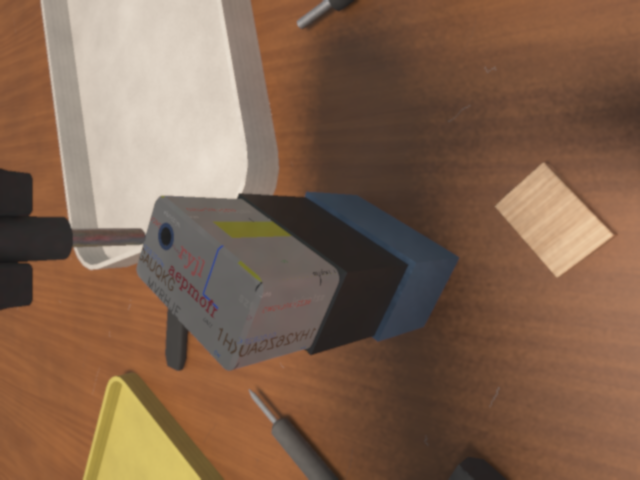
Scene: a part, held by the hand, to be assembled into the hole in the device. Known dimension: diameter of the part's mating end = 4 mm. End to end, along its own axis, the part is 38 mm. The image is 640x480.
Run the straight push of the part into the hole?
Yes. It's lined up and straight, so push it straight in.
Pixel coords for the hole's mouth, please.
(166, 236)
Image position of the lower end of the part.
(142, 236)
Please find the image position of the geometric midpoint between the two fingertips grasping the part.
(21, 239)
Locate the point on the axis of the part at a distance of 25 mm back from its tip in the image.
(26, 238)
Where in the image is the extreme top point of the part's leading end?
(142, 230)
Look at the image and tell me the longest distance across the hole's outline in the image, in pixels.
19 px
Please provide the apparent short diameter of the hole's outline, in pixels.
11 px
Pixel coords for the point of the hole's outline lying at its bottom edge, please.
(166, 245)
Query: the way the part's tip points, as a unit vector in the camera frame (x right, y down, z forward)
[0.64, -0.02, 0.77]
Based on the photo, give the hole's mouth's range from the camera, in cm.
12.9 cm
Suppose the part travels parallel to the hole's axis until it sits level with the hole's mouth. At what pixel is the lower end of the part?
(165, 235)
